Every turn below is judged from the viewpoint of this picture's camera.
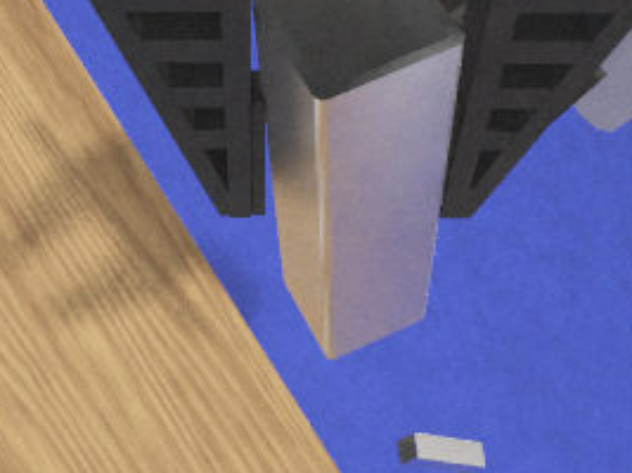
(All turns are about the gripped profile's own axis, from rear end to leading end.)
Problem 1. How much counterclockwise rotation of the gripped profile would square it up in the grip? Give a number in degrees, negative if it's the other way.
-25
